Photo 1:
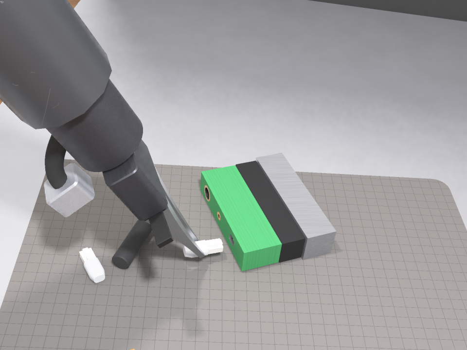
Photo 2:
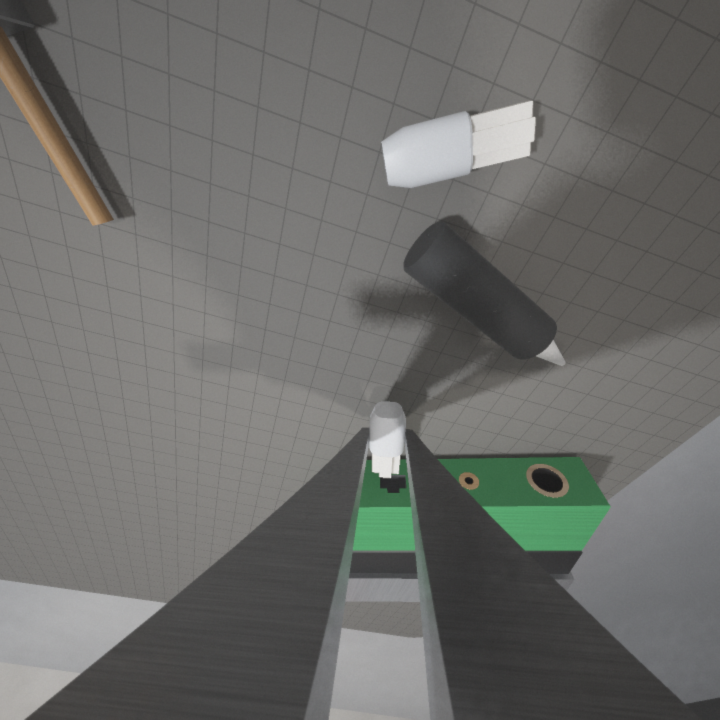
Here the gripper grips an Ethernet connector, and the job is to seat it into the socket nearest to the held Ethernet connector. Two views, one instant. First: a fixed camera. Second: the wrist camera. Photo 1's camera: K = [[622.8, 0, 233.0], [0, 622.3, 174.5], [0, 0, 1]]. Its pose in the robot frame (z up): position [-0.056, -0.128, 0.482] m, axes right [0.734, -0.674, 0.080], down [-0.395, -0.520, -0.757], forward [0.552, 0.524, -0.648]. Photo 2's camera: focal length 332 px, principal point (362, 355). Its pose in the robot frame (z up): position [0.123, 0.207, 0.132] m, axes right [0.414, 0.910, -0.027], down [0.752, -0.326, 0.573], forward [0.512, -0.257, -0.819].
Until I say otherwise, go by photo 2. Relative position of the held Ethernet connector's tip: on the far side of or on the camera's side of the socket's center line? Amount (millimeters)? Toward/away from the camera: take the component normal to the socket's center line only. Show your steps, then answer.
Photo 2: leading end at (385, 466), socket at (392, 481)
Photo 1: leading end at (221, 244), socket at (231, 240)
Let g be the gap along the axis, d the offset away from photo 2's camera, and s the offset to the right in photo 2
s ≈ -3.3 mm
In photo 2 it looks 6.2 mm out along the axis: 0.56 g + 0.83 d + 0.01 s = 6.2
In photo 1 it looks 10.7 mm out along the axis: 0.95 g + 0.23 d + 0.19 s = 10.7
Solving: g = 12.1 mm, d = -0.6 mm
So: 0.6 mm to the camera's side
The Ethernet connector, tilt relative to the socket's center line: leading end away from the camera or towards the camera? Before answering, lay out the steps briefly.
If it were straight, the Ethernet connector would be seen about 37° from end-on
It's seen about 34° from end-on
Its back end leans 37 - 34 = 3° towards the camera, so its leading end points away from the camera
So: away
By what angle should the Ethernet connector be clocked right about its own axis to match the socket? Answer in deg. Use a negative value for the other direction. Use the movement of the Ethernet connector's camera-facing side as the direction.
3
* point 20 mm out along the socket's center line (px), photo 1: (212, 244)
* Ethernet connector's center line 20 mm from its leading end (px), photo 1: (201, 248)
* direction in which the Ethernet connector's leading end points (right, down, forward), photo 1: [0.94, -0.12, 0.32]
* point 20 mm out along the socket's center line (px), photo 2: (392, 454)
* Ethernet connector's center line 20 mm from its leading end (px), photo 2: (386, 438)
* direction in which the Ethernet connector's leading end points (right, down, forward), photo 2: [0.01, 0.80, 0.61]
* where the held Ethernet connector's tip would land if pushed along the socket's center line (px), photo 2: (385, 482)
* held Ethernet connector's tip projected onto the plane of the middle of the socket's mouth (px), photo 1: (232, 242)
